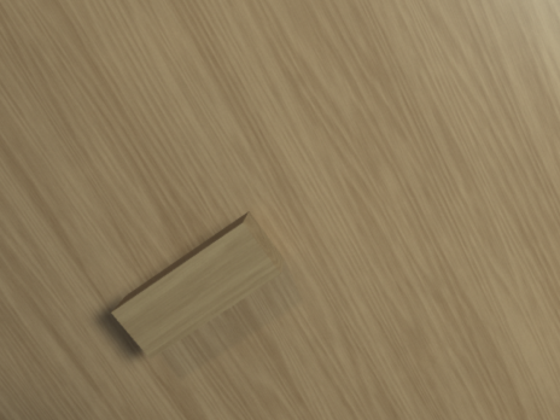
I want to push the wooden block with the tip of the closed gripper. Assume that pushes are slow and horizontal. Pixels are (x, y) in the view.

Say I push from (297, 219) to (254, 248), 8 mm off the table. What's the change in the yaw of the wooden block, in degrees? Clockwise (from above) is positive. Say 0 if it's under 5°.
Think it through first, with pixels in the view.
In the view, it goes mostly left.
The center of mass is at (199, 285).
The push's line passes through the center of mass.
Pushing left, through the center of mass, slides it with almost no turn.
Answer: 0
